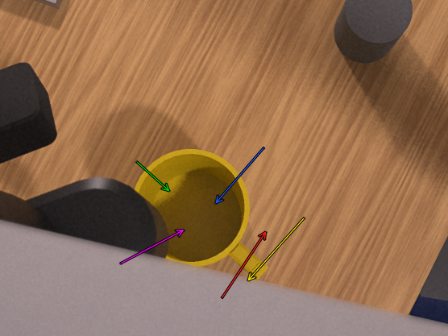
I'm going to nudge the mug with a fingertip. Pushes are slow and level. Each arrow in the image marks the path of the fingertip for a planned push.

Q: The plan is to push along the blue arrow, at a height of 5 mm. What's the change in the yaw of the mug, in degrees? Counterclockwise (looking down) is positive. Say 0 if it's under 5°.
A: 0
